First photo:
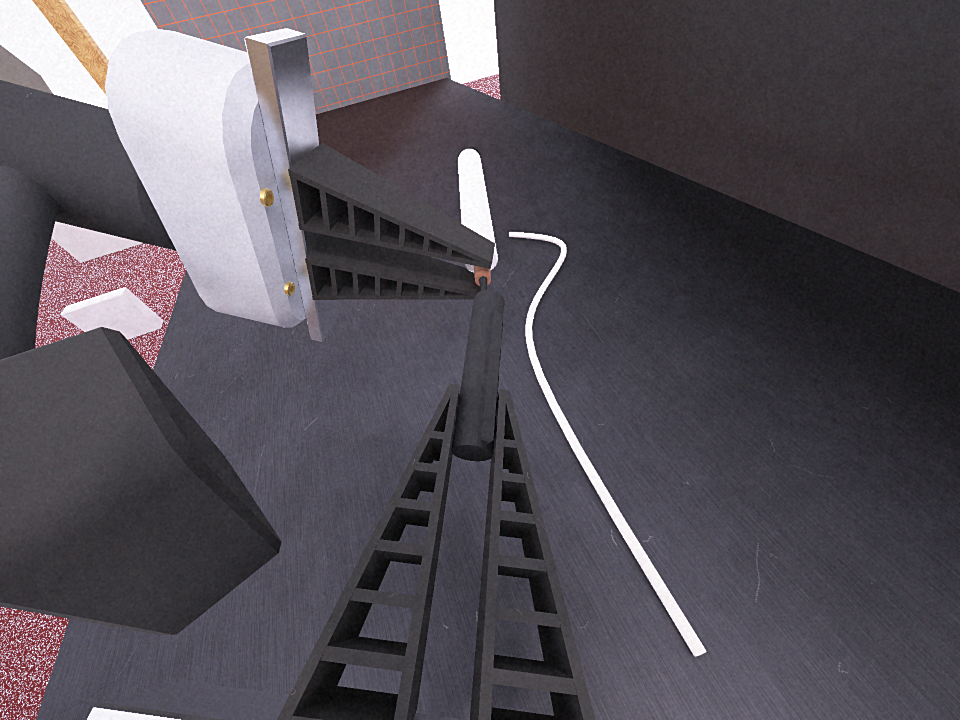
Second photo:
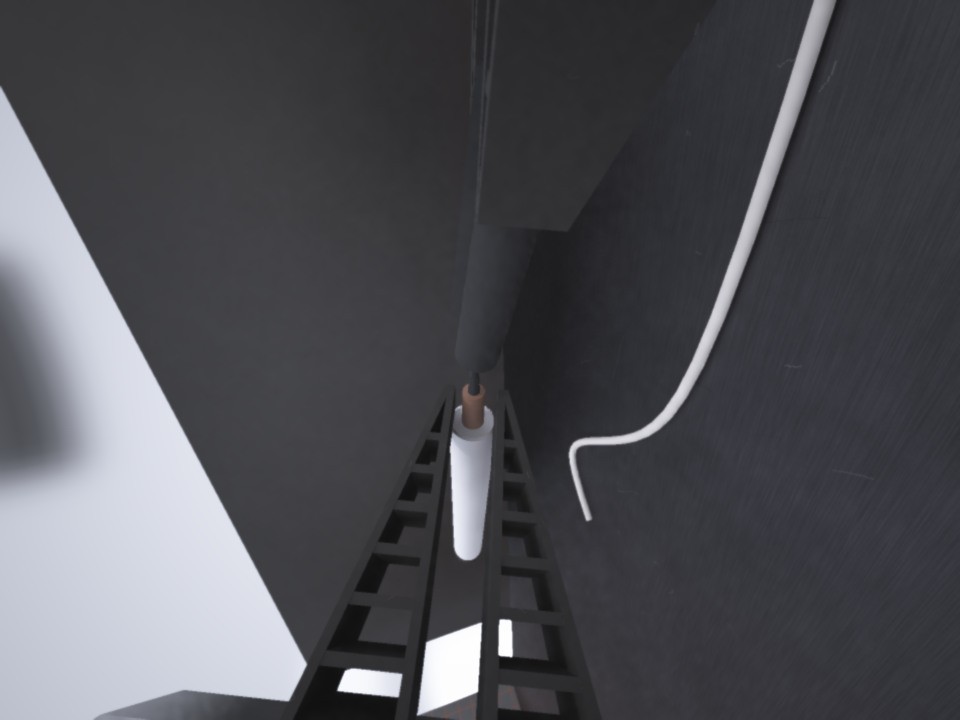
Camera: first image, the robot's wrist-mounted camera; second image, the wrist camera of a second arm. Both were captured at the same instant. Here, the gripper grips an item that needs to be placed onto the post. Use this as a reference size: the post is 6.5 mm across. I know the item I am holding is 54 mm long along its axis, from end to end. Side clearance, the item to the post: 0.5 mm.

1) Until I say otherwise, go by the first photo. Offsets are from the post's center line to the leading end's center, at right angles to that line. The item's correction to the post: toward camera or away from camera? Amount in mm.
Toward camera, 0.7 mm.
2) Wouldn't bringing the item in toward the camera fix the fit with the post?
Yes
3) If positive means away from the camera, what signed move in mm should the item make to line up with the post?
-0.7 mm
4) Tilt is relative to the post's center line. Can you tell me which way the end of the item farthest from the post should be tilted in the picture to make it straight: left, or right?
Right
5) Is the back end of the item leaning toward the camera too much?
No
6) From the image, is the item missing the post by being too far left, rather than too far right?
No
